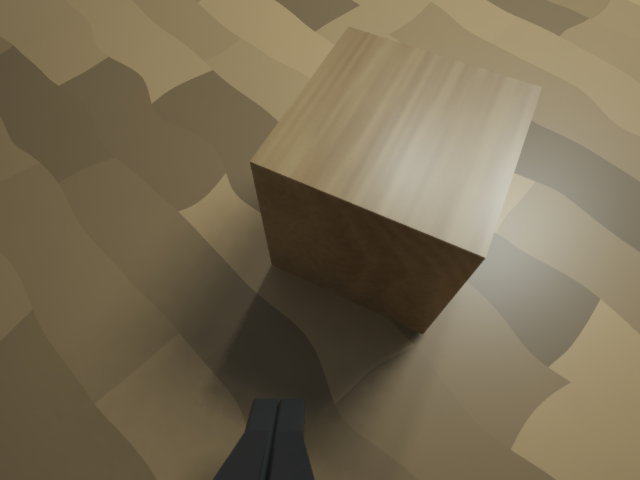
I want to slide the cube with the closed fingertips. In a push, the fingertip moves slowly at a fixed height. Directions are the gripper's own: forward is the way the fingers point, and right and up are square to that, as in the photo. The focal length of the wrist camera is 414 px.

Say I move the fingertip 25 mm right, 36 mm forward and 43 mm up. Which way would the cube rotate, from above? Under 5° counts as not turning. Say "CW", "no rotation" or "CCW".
no rotation

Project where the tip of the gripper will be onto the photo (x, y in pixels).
(362, 234)
